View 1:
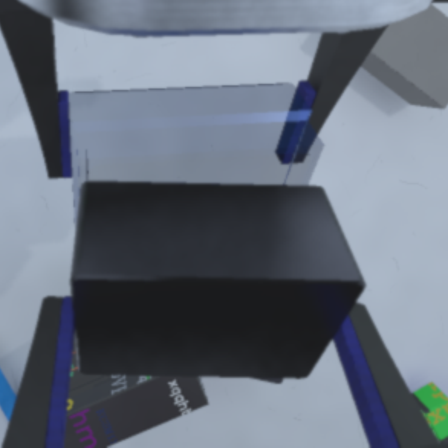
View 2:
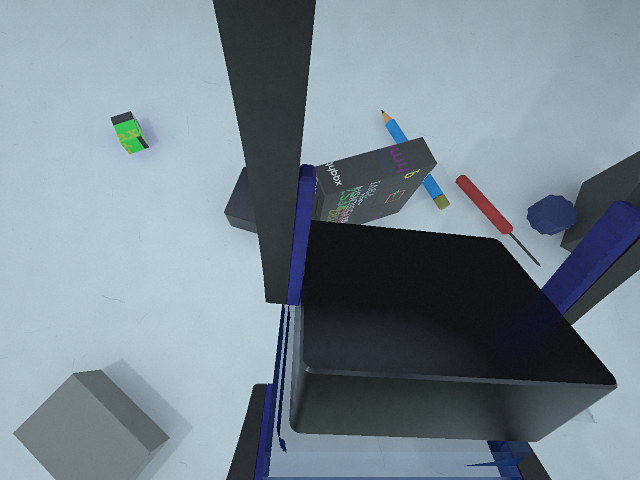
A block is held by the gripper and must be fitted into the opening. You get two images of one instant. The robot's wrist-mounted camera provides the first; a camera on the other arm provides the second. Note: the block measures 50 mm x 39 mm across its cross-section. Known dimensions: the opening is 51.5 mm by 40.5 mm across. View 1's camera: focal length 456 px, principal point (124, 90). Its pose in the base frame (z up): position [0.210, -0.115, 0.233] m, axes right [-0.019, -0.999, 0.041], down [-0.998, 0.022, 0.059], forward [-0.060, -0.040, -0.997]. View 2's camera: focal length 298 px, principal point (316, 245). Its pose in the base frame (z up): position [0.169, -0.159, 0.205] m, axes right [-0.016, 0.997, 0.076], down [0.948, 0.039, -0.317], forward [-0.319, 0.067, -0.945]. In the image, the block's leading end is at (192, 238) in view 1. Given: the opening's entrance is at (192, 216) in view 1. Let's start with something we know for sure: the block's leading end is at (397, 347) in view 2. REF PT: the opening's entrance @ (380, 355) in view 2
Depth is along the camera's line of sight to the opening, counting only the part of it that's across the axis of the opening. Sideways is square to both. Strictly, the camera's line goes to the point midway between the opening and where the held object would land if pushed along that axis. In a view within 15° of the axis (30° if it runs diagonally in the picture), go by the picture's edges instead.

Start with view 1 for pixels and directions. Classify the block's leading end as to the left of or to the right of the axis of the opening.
left
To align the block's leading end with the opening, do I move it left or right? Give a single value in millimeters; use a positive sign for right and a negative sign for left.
1.4
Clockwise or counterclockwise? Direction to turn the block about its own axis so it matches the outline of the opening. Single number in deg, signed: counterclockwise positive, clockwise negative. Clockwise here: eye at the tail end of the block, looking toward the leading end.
-1
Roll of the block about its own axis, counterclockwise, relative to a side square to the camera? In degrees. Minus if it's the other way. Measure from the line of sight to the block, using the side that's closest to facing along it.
-11
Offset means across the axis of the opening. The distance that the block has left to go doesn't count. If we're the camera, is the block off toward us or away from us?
toward us
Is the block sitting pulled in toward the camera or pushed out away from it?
Pulled in toward the camera, 3.9 mm.
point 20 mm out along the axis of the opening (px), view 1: (214, 292)
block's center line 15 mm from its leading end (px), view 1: (200, 302)
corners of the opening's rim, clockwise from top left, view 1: (87, 165), (313, 152), (272, 255), (89, 271)
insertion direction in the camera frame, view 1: [-0.12, -0.60, 0.79]
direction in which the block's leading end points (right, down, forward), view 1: [0.01, -0.60, 0.80]
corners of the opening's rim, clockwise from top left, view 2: (289, 297), (449, 297), (516, 441), (275, 441)
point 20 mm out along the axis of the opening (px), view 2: (391, 305)
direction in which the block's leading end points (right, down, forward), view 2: [-0.13, 0.79, 0.60]
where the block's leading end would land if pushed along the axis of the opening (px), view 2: (391, 366)
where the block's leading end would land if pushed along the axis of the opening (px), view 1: (184, 208)
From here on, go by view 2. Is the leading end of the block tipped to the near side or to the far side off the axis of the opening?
near side
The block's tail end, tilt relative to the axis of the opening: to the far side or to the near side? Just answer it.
far side
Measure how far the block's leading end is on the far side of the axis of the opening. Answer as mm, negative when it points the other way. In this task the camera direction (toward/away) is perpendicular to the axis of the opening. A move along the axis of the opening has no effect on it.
-2.1
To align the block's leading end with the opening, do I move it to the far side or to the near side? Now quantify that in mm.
2.1 mm to the far side
